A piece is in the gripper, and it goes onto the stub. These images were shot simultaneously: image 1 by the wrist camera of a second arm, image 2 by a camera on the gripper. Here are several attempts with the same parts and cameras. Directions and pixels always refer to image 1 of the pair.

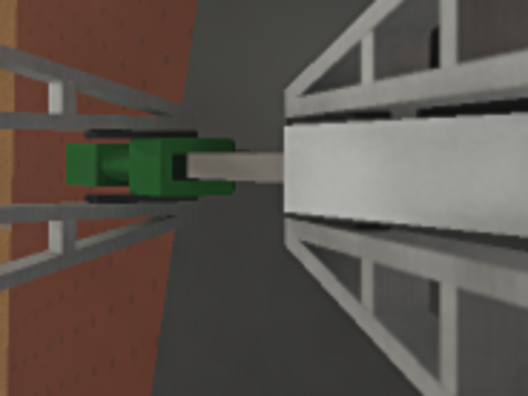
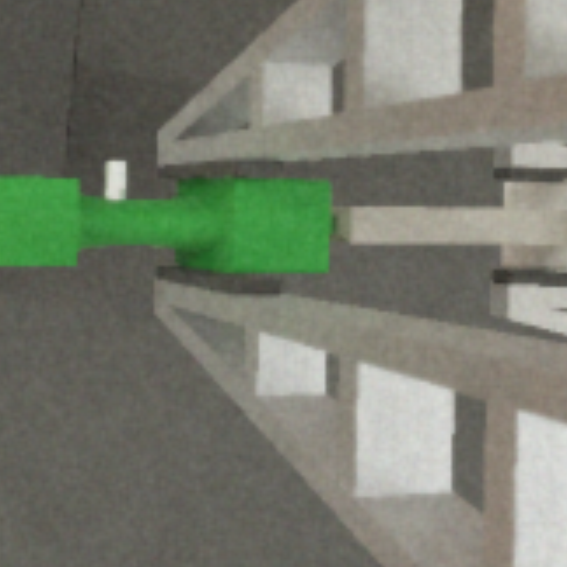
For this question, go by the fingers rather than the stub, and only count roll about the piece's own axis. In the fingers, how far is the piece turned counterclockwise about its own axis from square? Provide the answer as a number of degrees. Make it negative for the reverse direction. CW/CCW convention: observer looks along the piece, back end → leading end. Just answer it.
0
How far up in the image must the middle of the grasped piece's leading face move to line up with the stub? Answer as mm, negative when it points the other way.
0.3
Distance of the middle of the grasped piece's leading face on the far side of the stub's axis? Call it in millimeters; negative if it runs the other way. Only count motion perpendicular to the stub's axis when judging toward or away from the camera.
-0.2
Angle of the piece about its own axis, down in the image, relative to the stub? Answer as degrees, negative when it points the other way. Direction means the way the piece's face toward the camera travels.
0
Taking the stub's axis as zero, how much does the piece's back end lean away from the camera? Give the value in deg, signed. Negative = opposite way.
0
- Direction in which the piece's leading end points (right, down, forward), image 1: [0.47, 0.00, -0.88]

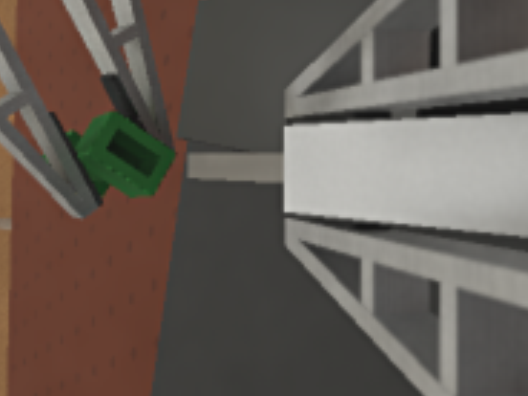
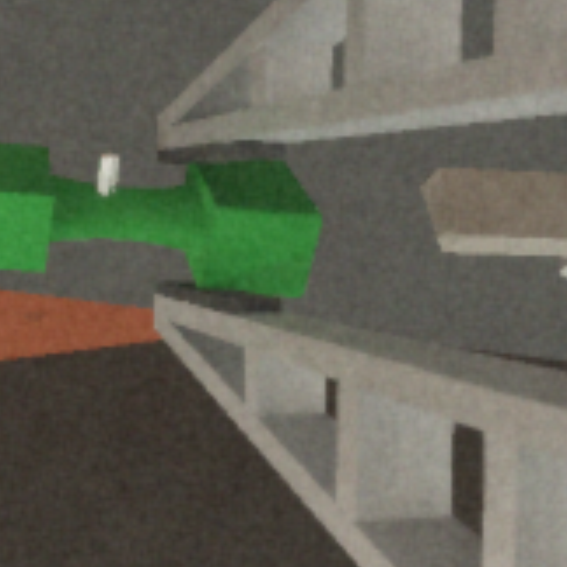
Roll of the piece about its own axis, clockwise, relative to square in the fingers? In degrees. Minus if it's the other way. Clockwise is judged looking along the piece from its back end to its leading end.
25
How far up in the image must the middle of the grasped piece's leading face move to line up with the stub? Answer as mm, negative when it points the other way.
-2.1
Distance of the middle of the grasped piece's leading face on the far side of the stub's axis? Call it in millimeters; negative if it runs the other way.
-4.5
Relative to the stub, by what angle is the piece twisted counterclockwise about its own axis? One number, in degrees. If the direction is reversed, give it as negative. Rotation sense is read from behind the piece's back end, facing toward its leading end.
33
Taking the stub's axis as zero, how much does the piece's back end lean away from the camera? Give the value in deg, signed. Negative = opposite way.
5
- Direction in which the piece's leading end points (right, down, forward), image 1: [0.39, -0.08, -0.92]
